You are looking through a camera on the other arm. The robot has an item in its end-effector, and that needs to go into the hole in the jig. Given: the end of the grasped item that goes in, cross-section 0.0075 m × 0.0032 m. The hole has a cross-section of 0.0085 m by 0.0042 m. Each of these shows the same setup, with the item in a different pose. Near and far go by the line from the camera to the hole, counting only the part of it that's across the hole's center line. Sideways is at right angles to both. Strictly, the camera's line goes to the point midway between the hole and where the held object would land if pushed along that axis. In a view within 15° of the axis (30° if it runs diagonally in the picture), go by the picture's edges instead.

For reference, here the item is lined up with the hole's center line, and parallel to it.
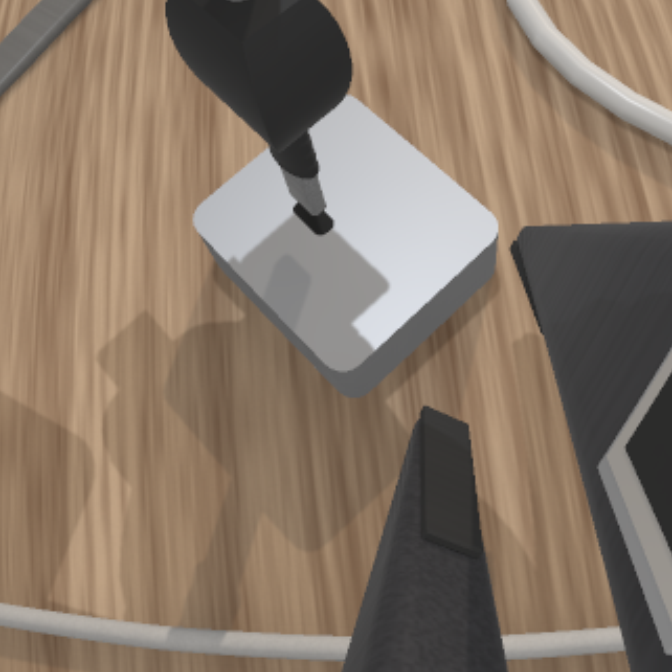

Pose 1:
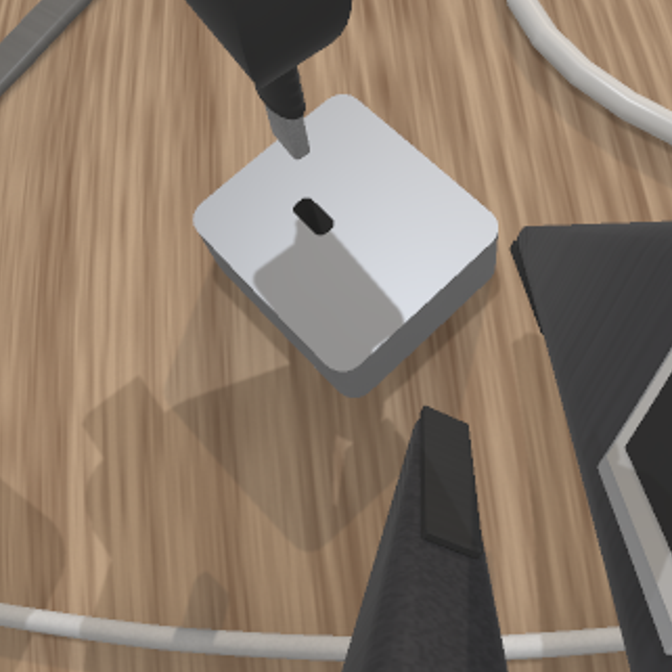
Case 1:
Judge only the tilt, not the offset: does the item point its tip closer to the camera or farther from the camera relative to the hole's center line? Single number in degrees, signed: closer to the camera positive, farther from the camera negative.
-4
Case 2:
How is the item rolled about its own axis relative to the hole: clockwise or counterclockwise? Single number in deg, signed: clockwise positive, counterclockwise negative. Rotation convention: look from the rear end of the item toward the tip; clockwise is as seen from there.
6
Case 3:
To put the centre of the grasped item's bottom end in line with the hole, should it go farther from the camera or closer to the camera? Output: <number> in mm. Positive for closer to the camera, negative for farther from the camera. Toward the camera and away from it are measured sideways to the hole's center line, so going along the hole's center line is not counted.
1.9
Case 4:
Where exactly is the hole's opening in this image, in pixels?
(313, 216)
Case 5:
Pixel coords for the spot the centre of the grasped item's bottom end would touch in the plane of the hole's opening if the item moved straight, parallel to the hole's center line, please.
(312, 206)
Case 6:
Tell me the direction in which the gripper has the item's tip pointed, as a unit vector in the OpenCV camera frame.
[-0.03, 0.35, 0.94]

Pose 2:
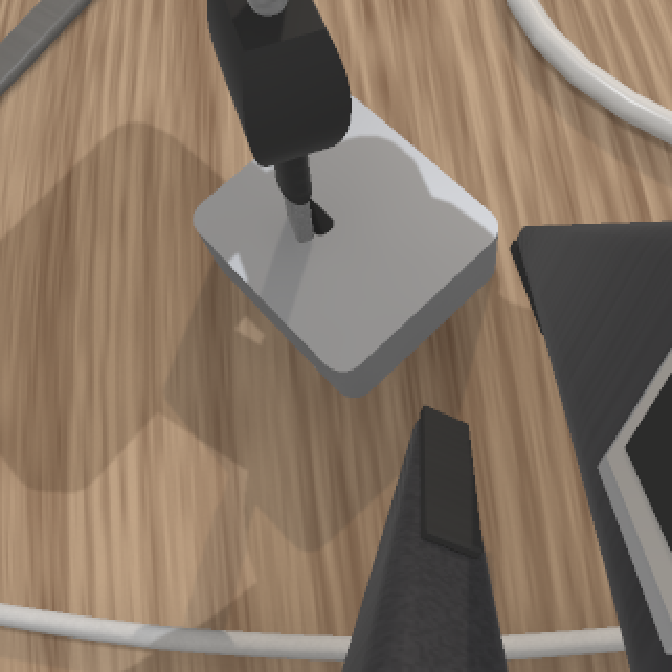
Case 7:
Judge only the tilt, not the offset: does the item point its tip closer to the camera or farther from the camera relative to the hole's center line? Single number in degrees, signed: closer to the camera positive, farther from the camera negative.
3
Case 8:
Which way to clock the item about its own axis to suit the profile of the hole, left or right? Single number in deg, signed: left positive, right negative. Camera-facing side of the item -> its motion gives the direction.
-22
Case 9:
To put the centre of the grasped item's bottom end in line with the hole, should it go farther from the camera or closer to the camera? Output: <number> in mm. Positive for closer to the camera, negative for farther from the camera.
-1.2
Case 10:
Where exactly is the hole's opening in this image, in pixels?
(313, 216)
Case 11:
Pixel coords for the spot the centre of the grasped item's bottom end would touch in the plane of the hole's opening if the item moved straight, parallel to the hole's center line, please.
(300, 226)
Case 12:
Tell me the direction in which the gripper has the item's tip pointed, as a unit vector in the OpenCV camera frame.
[-0.05, 0.48, 0.87]

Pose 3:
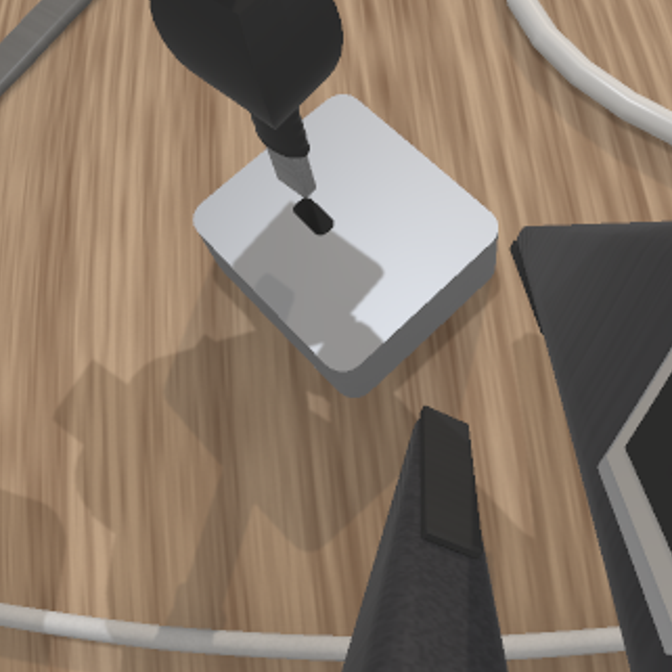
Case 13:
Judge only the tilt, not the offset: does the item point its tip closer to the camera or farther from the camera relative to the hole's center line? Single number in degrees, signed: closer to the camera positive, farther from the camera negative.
0
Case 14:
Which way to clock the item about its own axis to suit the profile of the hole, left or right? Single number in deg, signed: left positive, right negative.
7
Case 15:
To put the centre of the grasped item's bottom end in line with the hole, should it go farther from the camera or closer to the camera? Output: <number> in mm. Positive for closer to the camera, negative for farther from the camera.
2.2
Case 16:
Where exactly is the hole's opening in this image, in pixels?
(313, 216)
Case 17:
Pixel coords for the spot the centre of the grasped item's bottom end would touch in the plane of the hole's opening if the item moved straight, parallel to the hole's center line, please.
(305, 207)
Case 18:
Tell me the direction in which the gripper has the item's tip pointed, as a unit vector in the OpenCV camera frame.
[0.02, 0.40, 0.92]

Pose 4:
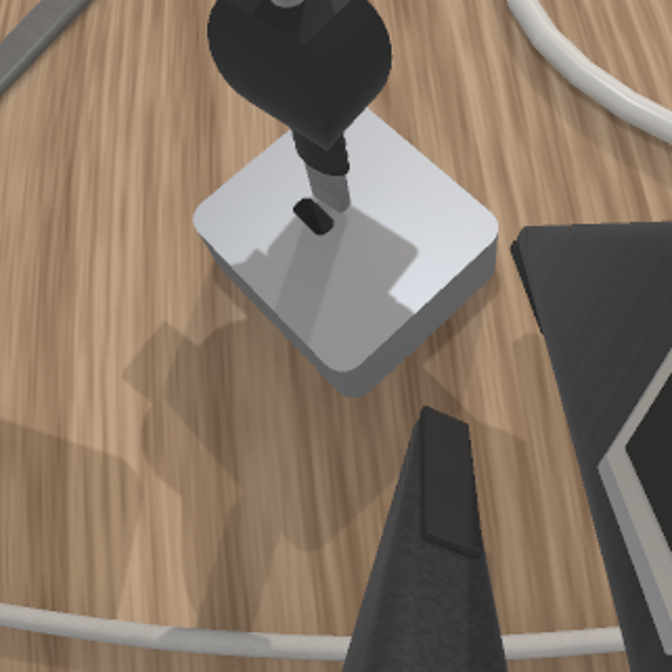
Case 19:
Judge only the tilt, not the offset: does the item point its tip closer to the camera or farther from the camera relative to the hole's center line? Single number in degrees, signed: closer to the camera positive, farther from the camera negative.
-1
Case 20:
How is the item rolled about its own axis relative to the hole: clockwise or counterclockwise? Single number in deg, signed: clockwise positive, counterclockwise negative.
-10
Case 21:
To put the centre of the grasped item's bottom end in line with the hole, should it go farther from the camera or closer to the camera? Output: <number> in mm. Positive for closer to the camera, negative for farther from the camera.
1.6
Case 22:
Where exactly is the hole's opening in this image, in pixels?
(313, 216)
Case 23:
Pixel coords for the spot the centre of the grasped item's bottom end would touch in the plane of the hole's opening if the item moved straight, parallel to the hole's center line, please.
(332, 202)
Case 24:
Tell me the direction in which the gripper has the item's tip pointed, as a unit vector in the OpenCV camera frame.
[0.00, 0.41, 0.91]

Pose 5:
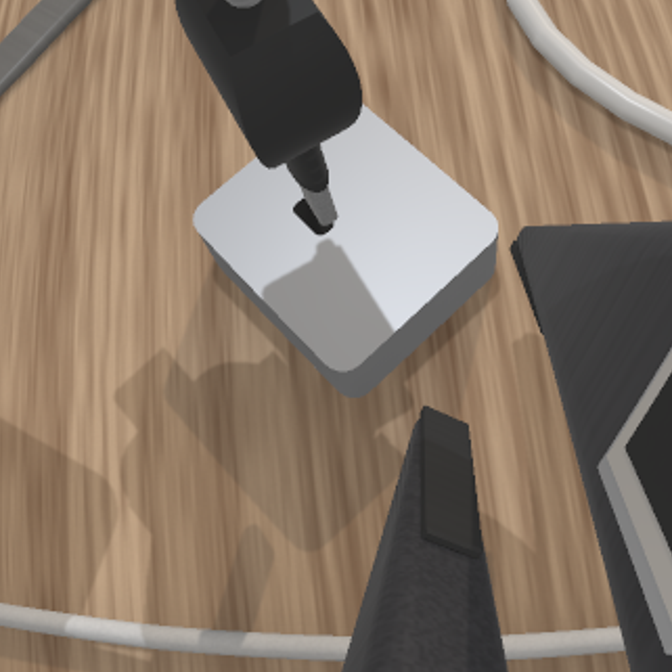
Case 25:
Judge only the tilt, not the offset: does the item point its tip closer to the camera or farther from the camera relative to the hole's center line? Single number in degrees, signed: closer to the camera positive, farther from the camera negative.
-2
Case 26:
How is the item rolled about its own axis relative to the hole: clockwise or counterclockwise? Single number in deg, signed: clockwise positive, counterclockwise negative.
13
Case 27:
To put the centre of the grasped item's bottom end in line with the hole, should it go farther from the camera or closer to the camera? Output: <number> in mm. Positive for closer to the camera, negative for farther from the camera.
-6.0
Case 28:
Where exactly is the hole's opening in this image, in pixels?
(313, 216)
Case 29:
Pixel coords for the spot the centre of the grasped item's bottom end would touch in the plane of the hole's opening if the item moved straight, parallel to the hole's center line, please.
(331, 241)
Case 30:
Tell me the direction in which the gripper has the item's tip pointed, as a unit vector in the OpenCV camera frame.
[0.04, 0.37, 0.93]

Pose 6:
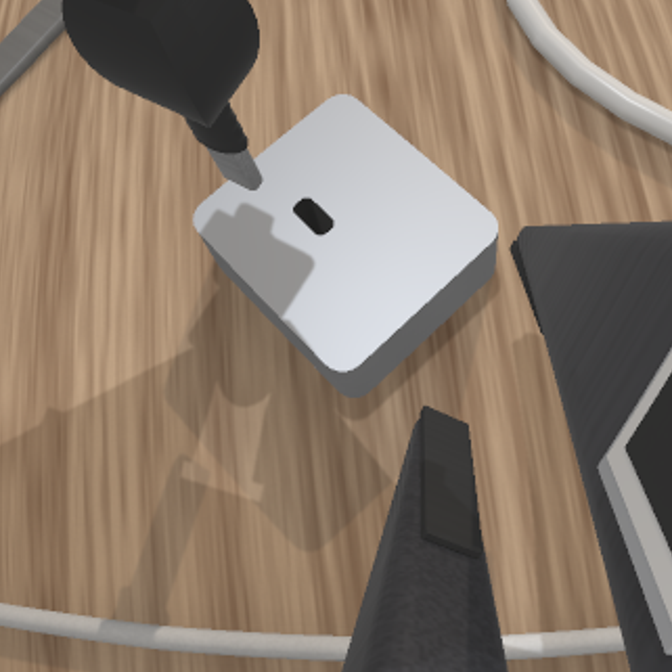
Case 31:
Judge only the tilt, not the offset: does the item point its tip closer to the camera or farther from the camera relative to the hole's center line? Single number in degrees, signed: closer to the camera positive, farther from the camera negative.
-1
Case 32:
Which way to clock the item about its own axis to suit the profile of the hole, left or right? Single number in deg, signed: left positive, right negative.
17
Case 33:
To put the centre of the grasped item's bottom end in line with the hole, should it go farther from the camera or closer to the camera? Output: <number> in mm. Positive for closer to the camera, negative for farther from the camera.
6.7
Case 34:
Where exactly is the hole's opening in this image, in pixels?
(313, 216)
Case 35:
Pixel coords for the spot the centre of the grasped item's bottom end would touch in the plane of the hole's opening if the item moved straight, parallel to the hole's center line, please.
(255, 205)
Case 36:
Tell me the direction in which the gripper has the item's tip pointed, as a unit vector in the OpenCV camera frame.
[0.07, 0.37, 0.93]

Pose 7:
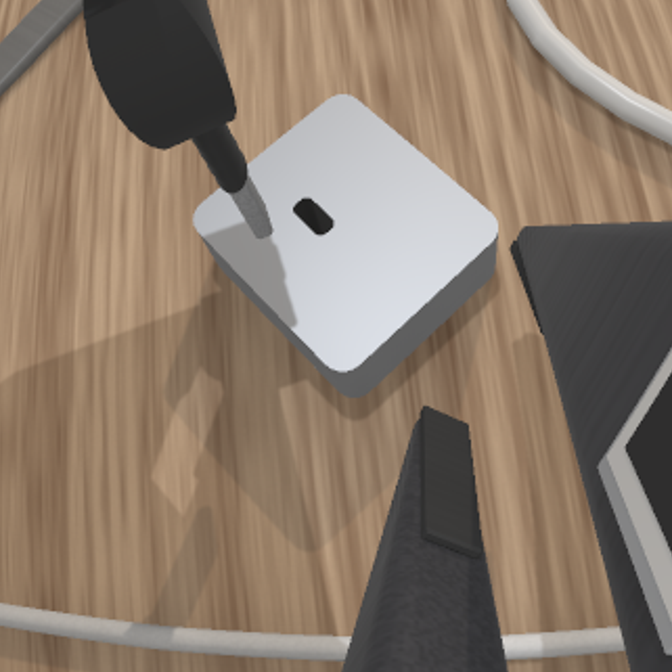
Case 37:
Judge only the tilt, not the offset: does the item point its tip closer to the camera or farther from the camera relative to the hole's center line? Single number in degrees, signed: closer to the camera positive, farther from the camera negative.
11
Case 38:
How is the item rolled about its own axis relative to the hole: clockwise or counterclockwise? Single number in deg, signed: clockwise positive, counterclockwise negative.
24
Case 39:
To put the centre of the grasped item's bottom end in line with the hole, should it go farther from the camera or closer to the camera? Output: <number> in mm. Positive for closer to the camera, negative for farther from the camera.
-3.5
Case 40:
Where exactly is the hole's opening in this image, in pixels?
(313, 216)
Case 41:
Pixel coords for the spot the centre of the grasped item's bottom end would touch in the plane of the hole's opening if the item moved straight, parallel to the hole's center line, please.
(274, 250)
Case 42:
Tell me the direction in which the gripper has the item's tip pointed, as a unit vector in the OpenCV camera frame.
[0.18, 0.53, 0.83]
